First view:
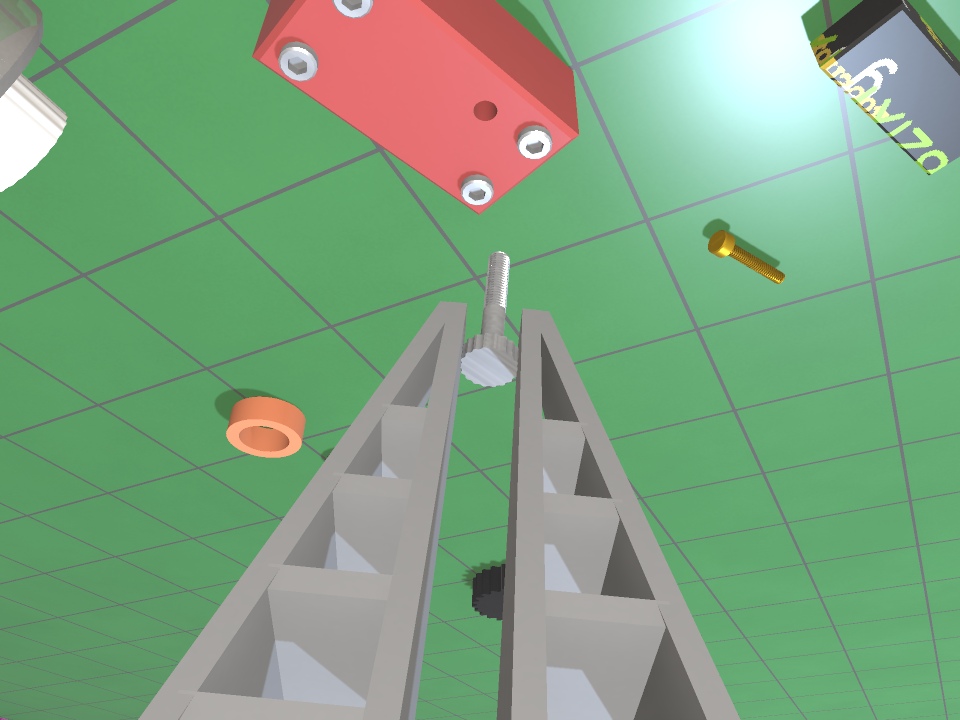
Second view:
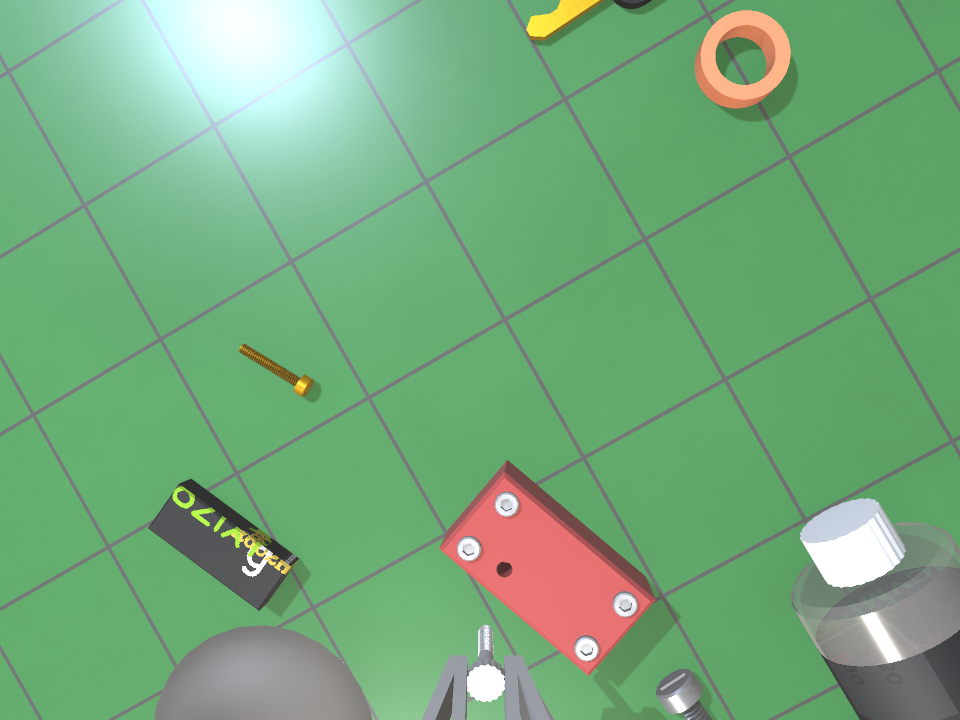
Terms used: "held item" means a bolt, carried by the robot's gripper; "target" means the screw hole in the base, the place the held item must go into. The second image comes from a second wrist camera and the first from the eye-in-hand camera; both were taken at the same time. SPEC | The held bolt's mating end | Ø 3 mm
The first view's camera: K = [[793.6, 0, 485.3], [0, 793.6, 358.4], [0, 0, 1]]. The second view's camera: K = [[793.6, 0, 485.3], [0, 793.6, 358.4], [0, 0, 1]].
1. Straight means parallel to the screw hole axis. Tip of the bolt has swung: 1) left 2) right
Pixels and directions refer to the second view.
1

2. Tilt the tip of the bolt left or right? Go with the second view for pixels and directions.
Right

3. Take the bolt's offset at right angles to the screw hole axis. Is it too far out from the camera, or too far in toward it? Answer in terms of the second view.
Too far out from the camera, 2.4 mm.

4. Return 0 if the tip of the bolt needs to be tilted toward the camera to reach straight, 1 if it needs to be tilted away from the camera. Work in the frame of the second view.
1

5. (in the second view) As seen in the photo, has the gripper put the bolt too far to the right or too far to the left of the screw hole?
It has put it too far to the left.

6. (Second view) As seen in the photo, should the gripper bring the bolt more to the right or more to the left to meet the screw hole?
It should bring it more to the right.
